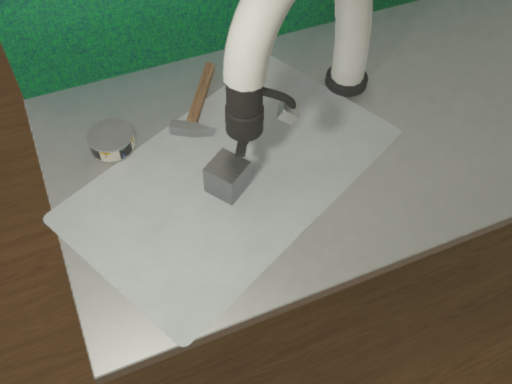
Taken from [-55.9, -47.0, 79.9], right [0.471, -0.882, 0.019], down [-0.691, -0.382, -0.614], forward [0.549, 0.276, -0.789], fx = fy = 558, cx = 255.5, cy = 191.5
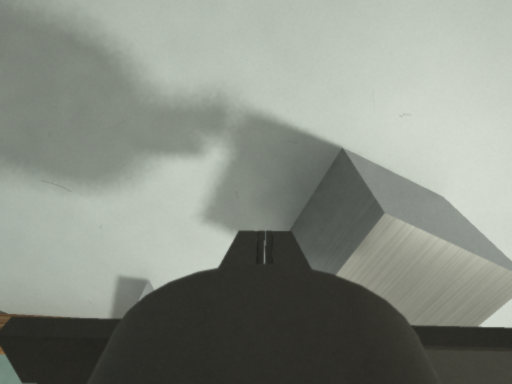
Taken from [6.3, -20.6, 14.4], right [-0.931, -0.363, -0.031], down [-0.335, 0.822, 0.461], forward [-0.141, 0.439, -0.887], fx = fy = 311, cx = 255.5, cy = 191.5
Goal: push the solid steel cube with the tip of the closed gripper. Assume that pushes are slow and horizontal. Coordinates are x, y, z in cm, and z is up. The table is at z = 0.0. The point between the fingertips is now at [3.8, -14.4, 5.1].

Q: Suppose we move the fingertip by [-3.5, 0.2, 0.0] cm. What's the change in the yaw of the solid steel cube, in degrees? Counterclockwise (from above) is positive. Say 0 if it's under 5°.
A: 0

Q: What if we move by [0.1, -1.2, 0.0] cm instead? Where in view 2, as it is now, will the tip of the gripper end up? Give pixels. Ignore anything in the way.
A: [274, 210]

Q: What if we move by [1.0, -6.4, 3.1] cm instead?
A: [346, 54]

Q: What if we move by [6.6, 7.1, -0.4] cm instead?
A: [68, 306]

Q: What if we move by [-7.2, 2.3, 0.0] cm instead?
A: [400, 329]

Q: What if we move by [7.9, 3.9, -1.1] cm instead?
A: [52, 233]

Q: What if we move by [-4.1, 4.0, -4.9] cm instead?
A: [305, 260]
